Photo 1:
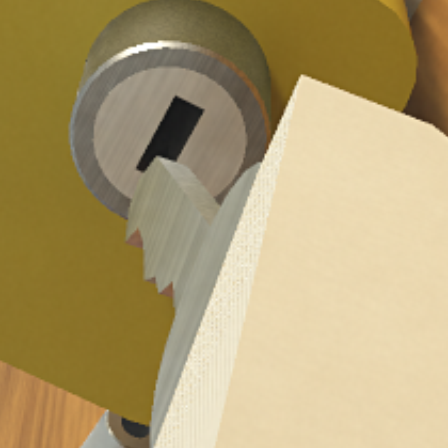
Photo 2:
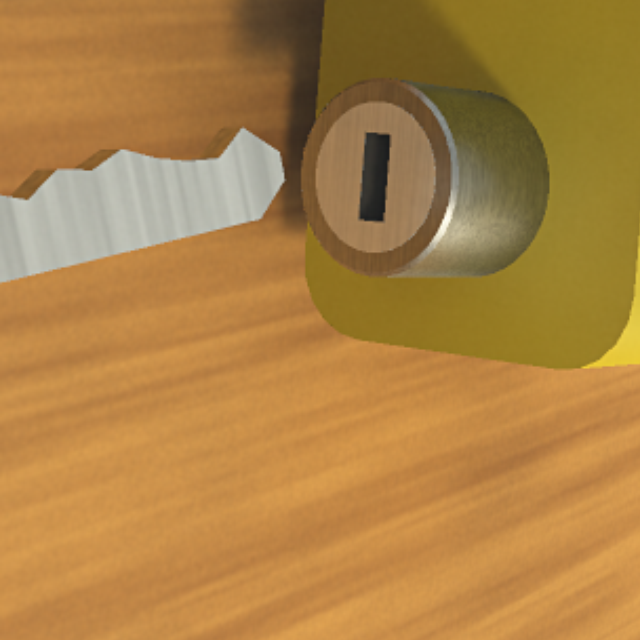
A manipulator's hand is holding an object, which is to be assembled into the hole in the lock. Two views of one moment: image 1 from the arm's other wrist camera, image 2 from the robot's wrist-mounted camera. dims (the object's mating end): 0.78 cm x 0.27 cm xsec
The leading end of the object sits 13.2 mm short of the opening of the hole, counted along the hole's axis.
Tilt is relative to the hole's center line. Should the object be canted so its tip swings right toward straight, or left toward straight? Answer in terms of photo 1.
Right

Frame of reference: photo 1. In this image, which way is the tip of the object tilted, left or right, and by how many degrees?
Left, 11 degrees

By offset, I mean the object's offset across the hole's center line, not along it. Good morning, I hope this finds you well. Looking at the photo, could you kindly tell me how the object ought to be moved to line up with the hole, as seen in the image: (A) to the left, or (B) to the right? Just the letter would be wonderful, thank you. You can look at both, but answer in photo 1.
B

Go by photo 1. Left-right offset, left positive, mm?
1.0 mm

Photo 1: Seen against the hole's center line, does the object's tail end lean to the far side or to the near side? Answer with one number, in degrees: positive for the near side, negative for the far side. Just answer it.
11

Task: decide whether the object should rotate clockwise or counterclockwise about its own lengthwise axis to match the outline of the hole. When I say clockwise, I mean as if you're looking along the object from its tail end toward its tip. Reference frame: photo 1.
clockwise

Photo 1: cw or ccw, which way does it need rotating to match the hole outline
cw
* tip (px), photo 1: (149, 196)
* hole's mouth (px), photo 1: (169, 139)
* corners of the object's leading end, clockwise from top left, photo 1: (139, 178), (169, 188), (160, 214), (129, 204)
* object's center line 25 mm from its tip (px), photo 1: (206, 280)
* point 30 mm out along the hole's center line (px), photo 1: (149, 287)
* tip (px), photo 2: (271, 166)
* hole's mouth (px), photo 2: (374, 177)
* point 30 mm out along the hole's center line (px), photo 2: (91, 157)
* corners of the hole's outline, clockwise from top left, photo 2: (365, 132), (391, 134), (384, 222), (358, 219)
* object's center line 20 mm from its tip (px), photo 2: (44, 215)
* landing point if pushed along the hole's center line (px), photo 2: (383, 174)
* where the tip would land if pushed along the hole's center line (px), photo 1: (158, 138)
